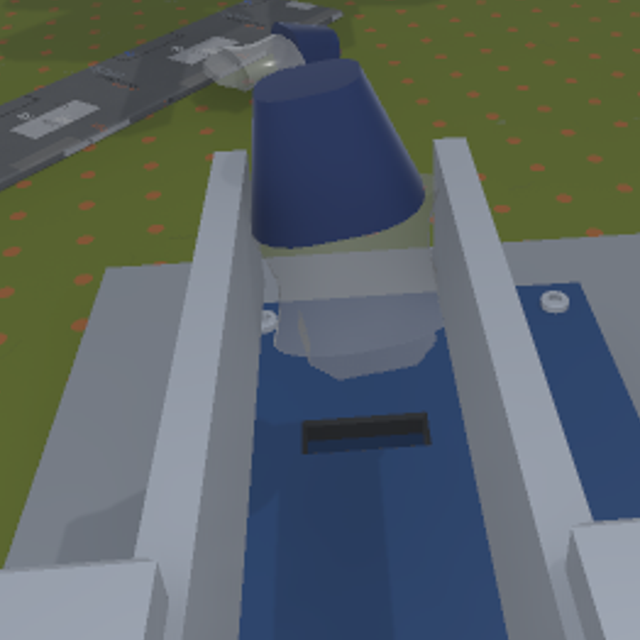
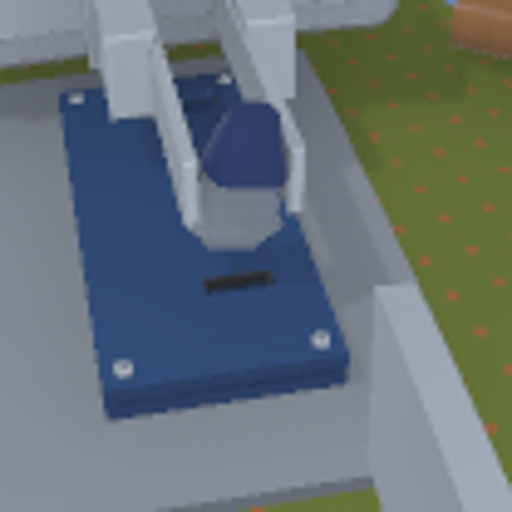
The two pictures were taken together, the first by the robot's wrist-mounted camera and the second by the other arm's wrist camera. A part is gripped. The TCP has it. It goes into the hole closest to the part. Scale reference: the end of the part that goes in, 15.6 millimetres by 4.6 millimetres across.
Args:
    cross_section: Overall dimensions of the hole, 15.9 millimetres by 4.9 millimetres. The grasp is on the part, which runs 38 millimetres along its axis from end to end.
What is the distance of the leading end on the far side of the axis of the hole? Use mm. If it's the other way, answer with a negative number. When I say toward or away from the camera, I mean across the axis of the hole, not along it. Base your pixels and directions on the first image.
0.0
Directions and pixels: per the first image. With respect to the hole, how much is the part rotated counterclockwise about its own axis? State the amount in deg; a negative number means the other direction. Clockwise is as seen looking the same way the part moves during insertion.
0
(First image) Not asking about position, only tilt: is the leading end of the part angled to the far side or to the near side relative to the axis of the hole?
Near side
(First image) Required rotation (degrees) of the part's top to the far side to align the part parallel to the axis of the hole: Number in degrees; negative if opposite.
-3
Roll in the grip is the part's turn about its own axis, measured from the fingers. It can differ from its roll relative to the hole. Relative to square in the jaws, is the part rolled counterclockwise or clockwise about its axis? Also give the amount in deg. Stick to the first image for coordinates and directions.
0°
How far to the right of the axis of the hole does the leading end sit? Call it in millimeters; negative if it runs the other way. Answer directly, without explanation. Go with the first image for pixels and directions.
2.0
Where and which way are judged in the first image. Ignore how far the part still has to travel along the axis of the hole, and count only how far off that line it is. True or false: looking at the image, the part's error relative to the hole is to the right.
True
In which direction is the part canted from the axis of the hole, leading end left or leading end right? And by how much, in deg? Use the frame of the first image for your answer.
Right, 9°
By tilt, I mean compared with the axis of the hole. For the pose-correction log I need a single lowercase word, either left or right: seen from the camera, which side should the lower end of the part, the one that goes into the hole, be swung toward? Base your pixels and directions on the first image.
left
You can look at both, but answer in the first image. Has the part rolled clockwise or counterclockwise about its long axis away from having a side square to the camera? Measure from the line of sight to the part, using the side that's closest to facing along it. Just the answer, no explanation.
Clockwise
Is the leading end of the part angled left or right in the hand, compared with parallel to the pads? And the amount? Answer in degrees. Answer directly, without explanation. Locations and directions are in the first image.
Right, 9°
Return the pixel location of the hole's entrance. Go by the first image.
[365, 432]
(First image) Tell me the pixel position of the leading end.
[377, 365]
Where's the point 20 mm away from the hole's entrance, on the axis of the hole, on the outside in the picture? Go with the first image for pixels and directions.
[358, 315]
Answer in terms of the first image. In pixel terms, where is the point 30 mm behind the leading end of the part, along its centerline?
[324, 149]
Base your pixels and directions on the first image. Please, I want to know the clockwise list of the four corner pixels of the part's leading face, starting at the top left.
[338, 365], [415, 350], [417, 365], [339, 380]
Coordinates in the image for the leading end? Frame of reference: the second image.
[229, 245]
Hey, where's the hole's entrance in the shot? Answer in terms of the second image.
[238, 282]
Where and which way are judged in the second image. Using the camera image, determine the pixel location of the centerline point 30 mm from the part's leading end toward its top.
[249, 143]
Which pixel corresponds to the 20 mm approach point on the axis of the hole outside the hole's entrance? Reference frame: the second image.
[237, 217]
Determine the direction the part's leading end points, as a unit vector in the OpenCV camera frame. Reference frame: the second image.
[-0.15, 0.62, 0.77]
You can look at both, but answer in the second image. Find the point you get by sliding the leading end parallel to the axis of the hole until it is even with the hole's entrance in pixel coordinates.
[230, 283]
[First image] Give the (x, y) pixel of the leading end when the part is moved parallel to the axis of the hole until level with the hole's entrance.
[380, 431]
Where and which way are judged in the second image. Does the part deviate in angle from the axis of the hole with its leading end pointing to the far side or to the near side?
Far side
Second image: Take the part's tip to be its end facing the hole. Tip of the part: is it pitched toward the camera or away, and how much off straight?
Away, 2°
